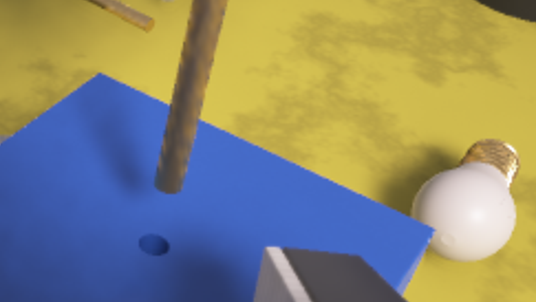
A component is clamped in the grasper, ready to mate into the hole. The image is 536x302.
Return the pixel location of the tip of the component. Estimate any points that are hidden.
(168, 184)
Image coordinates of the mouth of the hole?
(153, 244)
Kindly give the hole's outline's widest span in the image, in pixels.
31 px
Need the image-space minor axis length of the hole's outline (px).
21 px
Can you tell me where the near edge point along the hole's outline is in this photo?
(151, 255)
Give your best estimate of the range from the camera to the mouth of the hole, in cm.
13.7 cm
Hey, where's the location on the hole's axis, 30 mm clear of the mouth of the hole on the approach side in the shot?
(192, 74)
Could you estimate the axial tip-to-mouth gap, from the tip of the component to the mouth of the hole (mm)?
11.2 mm
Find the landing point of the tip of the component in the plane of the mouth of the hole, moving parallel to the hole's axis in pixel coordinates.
(155, 241)
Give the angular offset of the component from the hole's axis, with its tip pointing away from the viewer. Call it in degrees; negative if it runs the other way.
0.0
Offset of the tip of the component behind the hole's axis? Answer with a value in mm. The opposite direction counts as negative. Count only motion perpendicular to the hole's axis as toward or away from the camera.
0.7
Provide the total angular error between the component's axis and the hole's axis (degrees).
0.0°
